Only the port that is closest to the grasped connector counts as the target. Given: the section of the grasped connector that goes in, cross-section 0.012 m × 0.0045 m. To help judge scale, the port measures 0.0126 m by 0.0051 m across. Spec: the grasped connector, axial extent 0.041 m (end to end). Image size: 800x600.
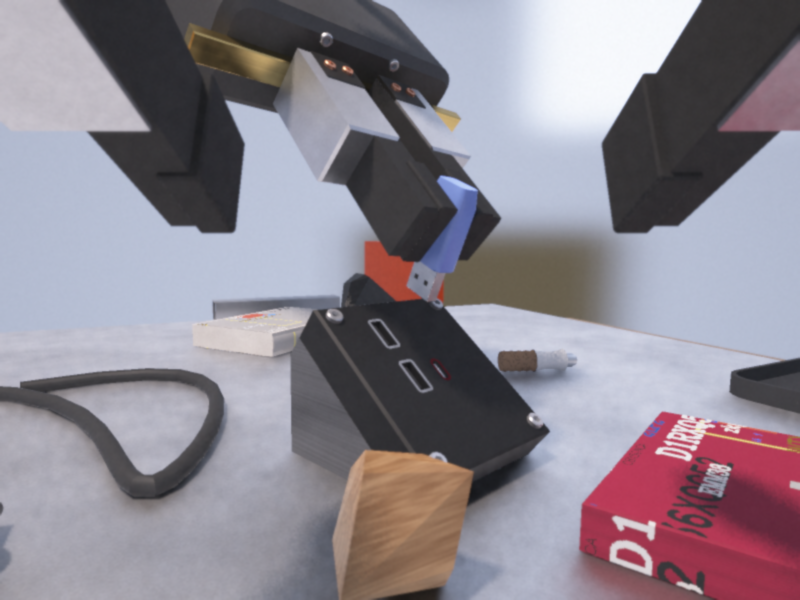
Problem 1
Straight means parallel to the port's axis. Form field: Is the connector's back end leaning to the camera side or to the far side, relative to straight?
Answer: The back end leans 9° to the far side.
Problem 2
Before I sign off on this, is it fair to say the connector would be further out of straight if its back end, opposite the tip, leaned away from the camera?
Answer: Yes
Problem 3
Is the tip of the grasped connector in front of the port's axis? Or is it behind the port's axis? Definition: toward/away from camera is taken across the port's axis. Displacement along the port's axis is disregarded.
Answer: behind
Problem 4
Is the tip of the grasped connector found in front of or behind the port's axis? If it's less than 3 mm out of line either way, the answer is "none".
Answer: behind
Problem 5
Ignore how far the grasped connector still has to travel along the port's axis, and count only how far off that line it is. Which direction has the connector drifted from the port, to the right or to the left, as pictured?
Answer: It has drifted to the right.
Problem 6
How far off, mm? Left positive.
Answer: -3.8 mm
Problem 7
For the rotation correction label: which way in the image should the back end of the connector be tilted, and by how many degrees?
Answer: Right, 12°
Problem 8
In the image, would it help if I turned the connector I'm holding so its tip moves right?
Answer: No
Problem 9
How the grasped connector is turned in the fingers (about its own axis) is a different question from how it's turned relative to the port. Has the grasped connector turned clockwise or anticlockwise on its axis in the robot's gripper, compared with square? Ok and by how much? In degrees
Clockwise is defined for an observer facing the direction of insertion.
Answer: clockwise, 1°
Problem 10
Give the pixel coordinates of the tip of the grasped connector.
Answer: (420, 293)
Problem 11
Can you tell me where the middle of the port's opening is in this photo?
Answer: (384, 333)
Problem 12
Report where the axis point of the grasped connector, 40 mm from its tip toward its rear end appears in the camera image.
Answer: (457, 186)
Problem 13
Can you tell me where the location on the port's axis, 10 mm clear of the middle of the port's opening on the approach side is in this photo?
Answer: (395, 313)
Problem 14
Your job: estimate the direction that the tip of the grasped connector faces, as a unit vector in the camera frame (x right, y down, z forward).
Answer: [-0.29, 0.88, 0.38]
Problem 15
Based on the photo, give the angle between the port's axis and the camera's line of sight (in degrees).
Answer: 54°
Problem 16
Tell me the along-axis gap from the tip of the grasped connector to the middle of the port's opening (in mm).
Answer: 19.0 mm
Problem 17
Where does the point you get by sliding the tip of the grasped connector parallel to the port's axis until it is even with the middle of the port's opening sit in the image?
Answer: (397, 330)
